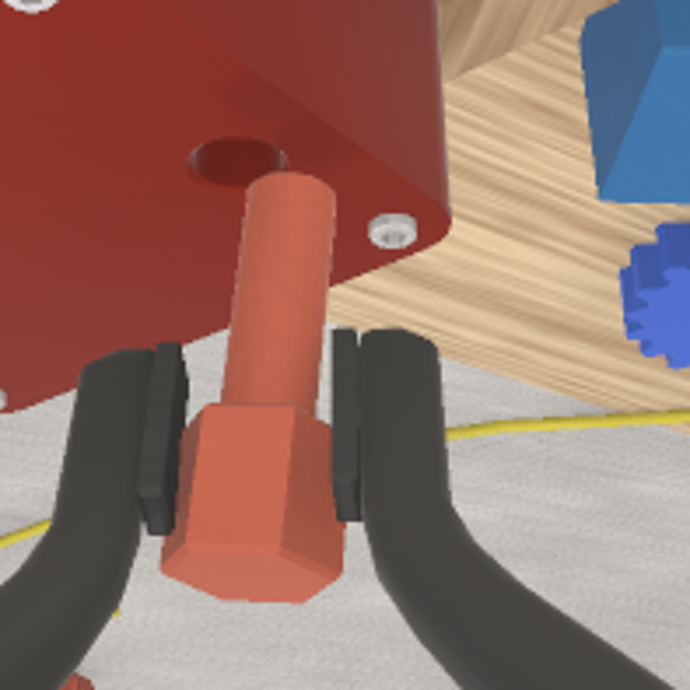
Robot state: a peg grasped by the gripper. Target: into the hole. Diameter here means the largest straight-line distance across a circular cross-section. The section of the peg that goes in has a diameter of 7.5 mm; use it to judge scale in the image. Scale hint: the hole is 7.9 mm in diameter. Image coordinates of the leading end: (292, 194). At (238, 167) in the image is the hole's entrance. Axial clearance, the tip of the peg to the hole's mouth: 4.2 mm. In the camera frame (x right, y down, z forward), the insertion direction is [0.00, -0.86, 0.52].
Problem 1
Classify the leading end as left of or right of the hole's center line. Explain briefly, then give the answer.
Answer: Leading end at (292, 194), hole at (238, 167)
Gap along the axis ≈ 4.2 mm
Pushed straight in, it lands at (292, 152)
Its miss has a component of 54.2 px right
Scale that way ≈ 11.65 px/mm
Offset = 54.2 / 11.65 = 4.7 mm
So: right

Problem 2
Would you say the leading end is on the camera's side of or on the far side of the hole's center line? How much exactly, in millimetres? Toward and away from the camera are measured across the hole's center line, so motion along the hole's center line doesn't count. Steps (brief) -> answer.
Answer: Leading end at (292, 194), hole at (238, 167)
Gap along the axis ≈ 4.2 mm
Pushed straight in, it lands at (292, 152)
Its miss has a component of 15.0 px towards the camera
Scale that way ≈ 6.5 px/mm
Offset = 15.0 / 6.5 = 2.3 mm
So: 2.3 mm to the camera's side

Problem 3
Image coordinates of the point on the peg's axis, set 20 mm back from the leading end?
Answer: (267, 412)

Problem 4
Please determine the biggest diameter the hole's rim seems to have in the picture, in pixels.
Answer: 91

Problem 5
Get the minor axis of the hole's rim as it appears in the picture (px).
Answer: 50

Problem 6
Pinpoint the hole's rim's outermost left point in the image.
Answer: (192, 166)

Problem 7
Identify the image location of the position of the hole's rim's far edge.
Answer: (238, 191)

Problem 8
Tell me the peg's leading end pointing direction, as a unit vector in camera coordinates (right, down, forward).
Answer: [0.09, -0.86, 0.50]

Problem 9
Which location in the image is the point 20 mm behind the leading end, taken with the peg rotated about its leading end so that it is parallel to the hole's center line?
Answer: (292, 412)
